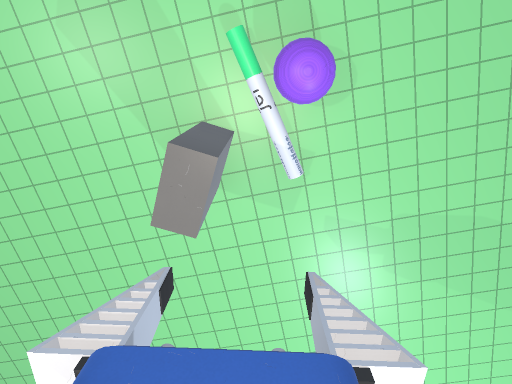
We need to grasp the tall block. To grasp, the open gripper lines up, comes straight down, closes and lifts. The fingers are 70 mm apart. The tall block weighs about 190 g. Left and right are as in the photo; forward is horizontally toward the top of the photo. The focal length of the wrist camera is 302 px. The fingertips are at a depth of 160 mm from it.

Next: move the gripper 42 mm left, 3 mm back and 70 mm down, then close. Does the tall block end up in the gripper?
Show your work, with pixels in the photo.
Open fingertips: [144, 224] and [237, 227]
Their height above the table: 89 mm
Way in: clear.
The fingers overlap it by 21 mm from their tips.
They only catch its edge, so the first finger pushes it aside.
Answer: No
